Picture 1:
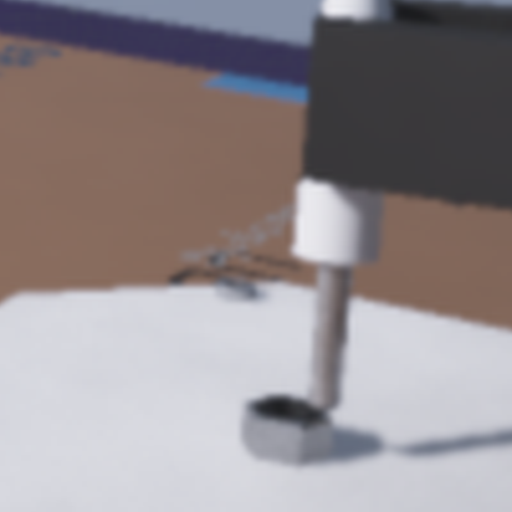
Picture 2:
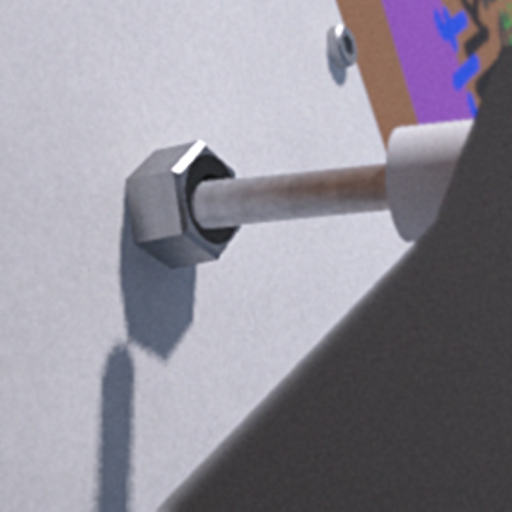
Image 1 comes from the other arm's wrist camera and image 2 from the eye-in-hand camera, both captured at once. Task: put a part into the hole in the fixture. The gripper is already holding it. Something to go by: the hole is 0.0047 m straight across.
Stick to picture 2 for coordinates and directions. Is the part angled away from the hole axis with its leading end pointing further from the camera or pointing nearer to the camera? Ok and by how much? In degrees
4° nearer
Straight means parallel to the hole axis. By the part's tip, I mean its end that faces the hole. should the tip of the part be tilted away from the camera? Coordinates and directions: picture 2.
yes
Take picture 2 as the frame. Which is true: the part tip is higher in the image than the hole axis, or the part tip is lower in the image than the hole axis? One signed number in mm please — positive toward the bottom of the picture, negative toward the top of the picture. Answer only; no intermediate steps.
0.3
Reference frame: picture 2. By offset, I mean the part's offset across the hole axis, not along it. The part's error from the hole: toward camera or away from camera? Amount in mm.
Toward camera, 4.9 mm.
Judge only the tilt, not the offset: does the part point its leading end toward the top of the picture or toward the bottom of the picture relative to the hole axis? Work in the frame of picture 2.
Up
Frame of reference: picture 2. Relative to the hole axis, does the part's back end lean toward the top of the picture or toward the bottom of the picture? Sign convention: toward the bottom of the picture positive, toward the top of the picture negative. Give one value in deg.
6
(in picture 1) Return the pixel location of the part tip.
(324, 407)
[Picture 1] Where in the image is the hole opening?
(288, 409)
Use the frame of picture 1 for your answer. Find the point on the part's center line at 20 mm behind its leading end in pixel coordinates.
(338, 238)
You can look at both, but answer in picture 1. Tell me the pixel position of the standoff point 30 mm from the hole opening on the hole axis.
(306, 163)
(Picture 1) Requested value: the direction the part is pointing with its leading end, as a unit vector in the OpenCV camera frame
[-0.08, 1.00, 0.05]
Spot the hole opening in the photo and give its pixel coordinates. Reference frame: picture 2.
(212, 199)
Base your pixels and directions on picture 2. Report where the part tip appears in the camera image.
(199, 205)
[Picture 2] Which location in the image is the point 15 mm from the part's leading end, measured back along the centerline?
(370, 188)
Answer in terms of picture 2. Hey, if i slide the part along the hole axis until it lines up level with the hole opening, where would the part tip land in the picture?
(181, 209)
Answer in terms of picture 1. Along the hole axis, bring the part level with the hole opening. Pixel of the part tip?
(323, 421)
